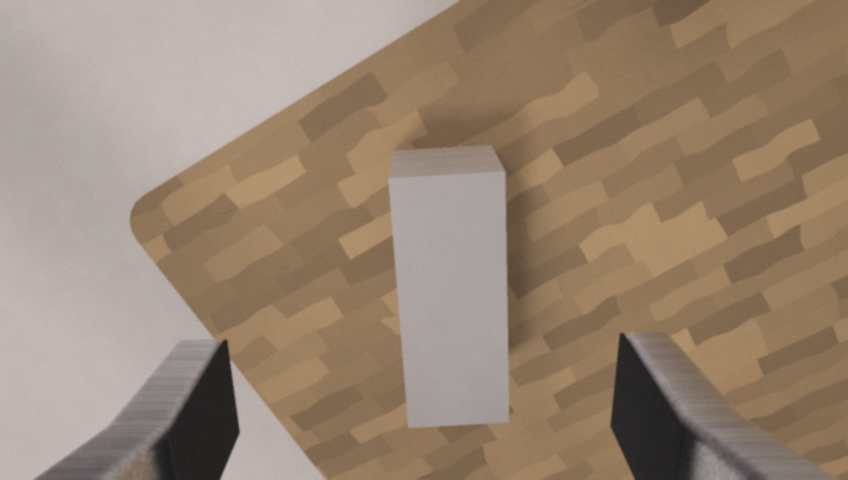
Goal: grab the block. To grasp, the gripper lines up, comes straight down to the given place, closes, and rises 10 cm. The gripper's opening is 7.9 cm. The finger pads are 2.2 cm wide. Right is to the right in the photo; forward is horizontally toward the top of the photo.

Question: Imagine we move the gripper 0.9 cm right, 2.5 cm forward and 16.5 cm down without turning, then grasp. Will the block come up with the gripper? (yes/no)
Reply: no

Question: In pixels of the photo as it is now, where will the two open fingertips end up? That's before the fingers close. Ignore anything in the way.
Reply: (352, 126) and (532, 123)

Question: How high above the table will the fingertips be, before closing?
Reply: 1.1 cm

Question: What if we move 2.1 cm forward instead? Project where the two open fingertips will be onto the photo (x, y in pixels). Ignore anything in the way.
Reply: (223, 294) and (625, 287)

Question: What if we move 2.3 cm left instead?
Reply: (124, 388) and (506, 381)

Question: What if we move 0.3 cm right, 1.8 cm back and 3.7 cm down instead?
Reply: (290, 369) and (580, 364)

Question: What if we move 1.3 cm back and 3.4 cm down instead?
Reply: (273, 357) and (570, 352)
